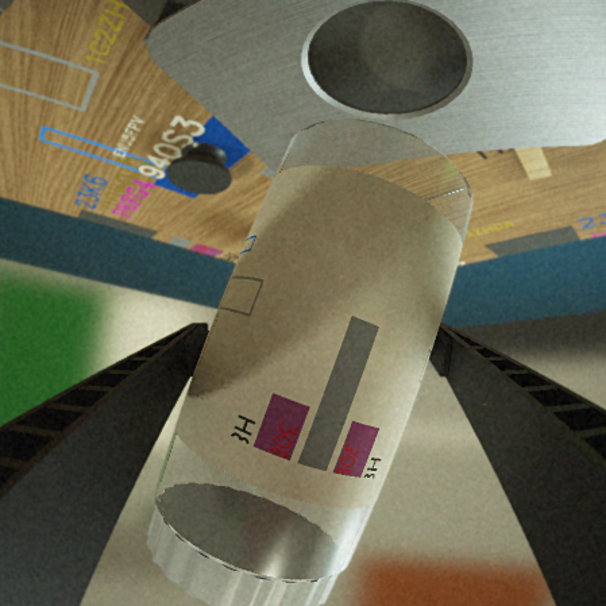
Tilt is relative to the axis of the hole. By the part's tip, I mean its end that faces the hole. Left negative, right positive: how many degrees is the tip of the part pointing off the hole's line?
16°

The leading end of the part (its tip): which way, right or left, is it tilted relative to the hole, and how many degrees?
Right, 16°

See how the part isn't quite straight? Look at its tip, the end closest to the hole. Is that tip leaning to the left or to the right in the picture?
Right

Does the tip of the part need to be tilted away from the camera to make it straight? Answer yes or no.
yes

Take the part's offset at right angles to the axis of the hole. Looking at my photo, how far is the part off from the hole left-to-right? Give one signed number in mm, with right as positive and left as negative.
-3 mm
